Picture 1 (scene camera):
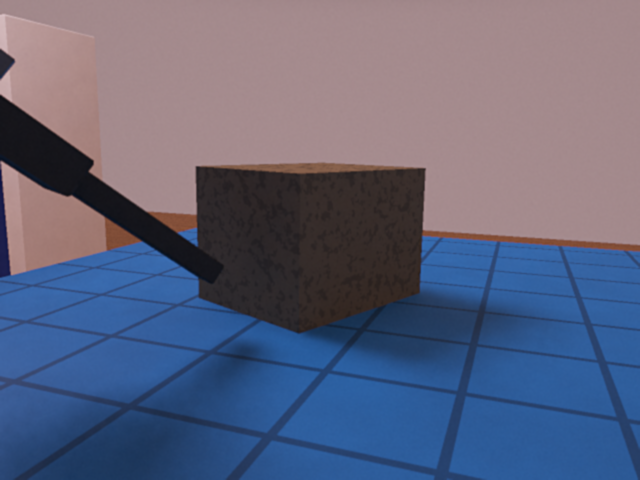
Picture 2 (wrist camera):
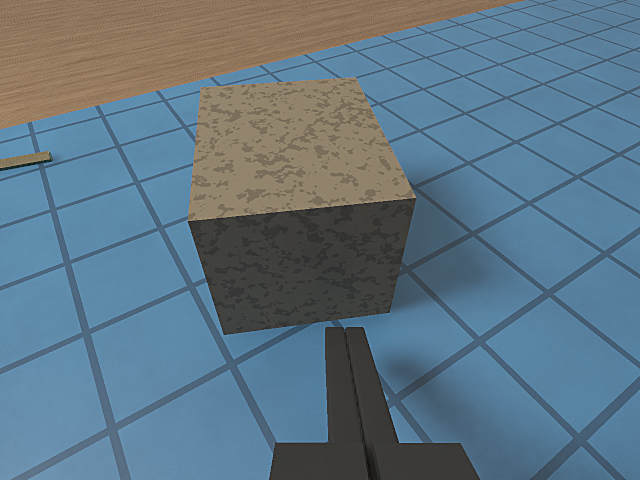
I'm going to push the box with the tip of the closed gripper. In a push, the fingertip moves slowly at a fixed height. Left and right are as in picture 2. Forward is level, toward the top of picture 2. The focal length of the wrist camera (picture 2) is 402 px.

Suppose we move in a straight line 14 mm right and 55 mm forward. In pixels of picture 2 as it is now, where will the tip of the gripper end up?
(368, 235)

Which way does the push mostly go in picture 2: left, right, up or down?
up

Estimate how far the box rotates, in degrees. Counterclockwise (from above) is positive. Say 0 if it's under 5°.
20

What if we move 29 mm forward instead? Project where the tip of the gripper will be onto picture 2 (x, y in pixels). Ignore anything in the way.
(341, 278)

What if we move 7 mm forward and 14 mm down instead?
(342, 340)

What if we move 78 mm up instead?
(360, 168)
